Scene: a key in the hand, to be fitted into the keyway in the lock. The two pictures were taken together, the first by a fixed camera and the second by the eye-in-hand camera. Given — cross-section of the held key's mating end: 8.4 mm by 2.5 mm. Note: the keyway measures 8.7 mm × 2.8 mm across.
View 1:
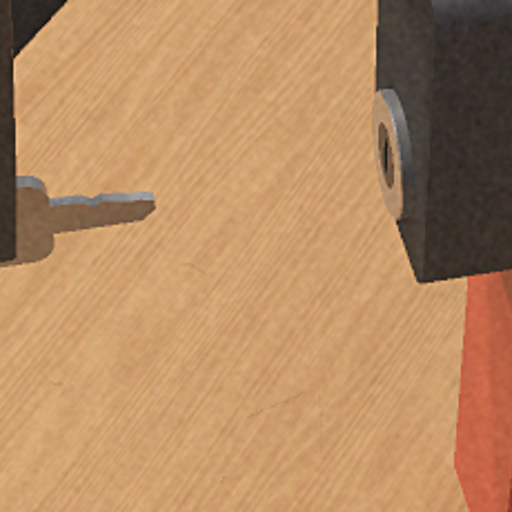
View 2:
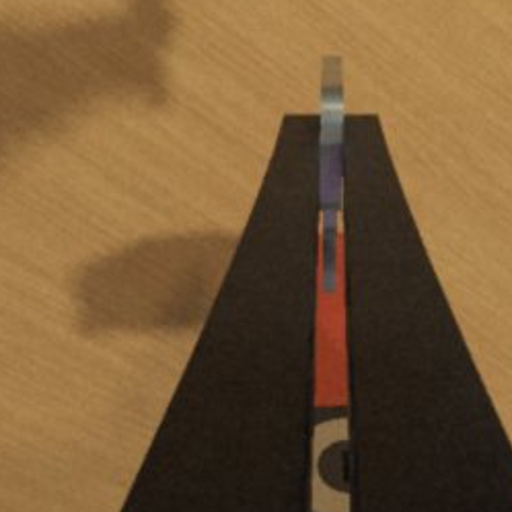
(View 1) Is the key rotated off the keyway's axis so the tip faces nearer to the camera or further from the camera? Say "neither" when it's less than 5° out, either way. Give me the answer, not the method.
neither

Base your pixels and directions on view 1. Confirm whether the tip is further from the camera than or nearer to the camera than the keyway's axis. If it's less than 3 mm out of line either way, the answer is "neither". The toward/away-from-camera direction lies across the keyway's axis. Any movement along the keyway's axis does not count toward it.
Nearer

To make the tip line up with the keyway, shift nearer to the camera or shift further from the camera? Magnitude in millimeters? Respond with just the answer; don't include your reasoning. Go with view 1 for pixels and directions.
4 mm further
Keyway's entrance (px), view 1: (386, 155)
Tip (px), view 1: (154, 200)
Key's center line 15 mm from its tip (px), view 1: (84, 211)
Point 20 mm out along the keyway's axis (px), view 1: (295, 169)
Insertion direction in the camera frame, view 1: [0.98, -0.17, 0.10]
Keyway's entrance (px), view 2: (348, 465)
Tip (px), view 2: (329, 288)
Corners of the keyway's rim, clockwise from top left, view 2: (341, 449), (353, 449), (356, 481), (343, 482)
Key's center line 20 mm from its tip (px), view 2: (330, 199)
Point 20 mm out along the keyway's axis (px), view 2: (349, 401)
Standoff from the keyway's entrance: 52 mm
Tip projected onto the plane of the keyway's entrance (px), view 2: (328, 472)
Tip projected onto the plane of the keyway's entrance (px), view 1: (391, 163)
